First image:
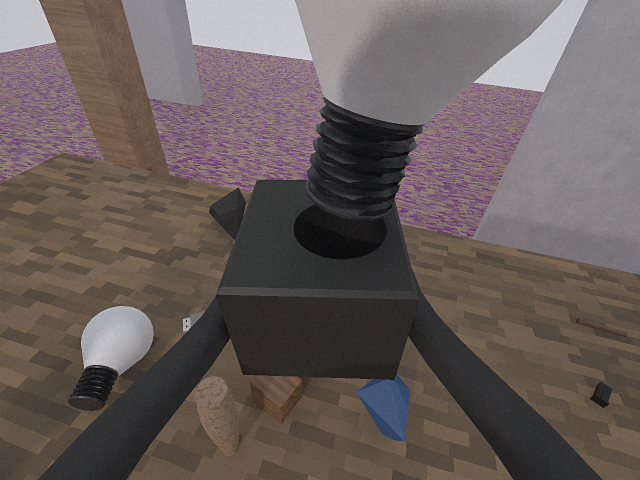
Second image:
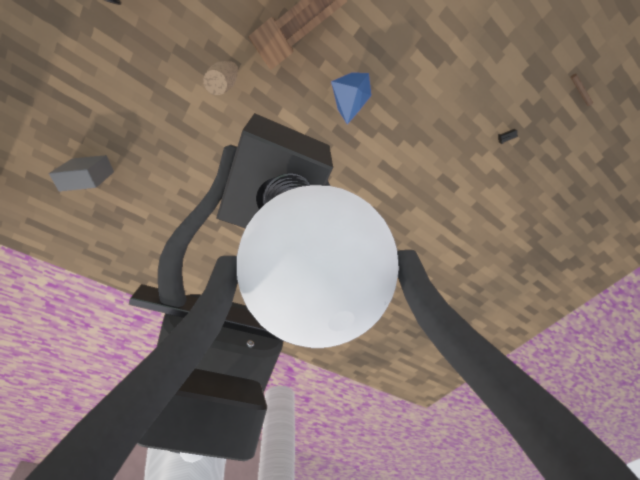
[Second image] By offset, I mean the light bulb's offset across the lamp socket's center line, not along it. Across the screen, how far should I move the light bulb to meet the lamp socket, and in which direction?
3 mm to the left

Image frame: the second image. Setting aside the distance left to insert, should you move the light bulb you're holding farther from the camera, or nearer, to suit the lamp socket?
Farther

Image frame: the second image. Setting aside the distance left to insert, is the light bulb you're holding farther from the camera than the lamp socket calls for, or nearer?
Nearer

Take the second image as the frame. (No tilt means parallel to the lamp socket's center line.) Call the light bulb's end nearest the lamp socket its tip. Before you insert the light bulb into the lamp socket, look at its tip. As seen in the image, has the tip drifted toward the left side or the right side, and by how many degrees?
The left side, 12.9 degrees

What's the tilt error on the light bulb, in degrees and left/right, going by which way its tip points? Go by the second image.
12.9° left
